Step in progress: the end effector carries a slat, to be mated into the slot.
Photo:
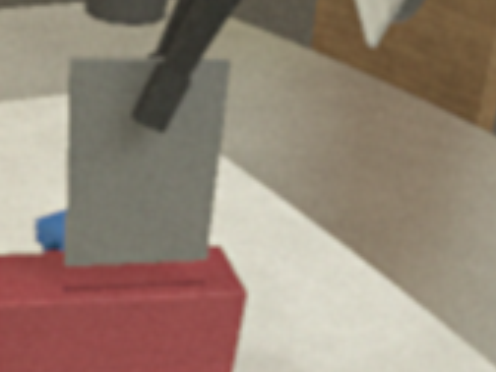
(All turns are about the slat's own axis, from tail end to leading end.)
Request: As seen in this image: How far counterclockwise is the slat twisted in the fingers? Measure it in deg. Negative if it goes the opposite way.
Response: 0
